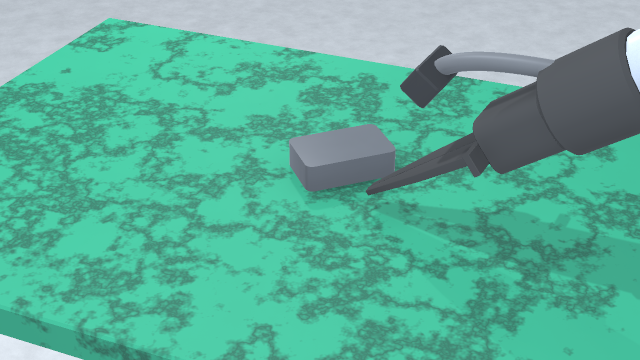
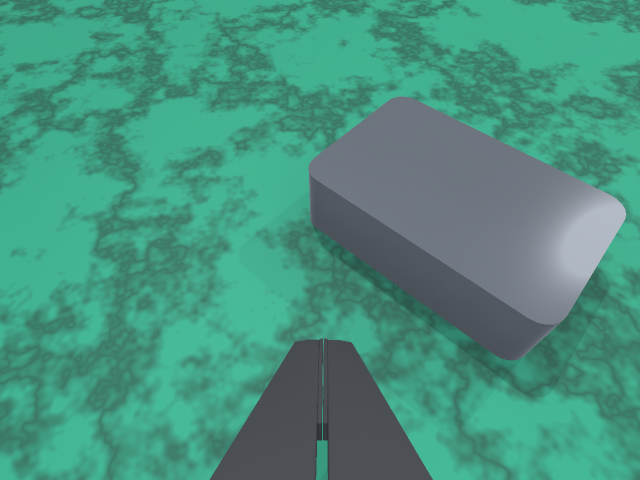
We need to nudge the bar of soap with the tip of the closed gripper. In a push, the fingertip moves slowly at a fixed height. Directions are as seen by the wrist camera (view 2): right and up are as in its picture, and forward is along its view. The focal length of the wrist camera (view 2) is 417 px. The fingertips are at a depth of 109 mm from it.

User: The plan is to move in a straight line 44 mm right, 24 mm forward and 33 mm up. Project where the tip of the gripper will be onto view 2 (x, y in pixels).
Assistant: [459, 223]

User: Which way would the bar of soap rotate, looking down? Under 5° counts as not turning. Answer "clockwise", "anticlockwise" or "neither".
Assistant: anticlockwise

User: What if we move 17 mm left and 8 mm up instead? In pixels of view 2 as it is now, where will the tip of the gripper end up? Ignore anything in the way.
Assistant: [258, 317]

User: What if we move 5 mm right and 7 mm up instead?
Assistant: [344, 320]
